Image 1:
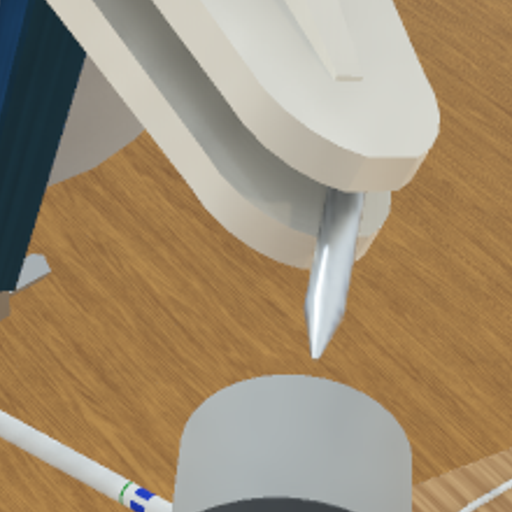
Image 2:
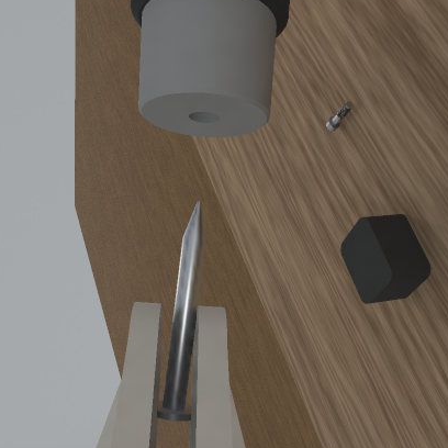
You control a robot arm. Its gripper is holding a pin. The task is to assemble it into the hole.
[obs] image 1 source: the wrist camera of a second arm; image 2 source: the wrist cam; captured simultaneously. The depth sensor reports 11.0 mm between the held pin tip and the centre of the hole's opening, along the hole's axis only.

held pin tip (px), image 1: (314, 360)
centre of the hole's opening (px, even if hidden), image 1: (296, 458)
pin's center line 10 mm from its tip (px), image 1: (331, 272)
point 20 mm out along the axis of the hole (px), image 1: (308, 277)
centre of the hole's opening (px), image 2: (204, 117)
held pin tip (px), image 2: (199, 201)
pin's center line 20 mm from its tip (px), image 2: (182, 339)
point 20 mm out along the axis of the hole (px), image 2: (195, 265)
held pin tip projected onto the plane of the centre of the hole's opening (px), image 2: (203, 120)
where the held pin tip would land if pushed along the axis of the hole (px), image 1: (308, 463)
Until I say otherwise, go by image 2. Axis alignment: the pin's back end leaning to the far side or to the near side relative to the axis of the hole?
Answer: far side
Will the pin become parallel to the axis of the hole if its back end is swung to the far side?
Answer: no
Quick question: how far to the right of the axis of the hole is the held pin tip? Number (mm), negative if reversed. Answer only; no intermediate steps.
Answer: 0
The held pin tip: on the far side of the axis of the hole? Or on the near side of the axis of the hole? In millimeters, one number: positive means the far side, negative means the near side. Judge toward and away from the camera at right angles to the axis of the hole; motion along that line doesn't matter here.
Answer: 1
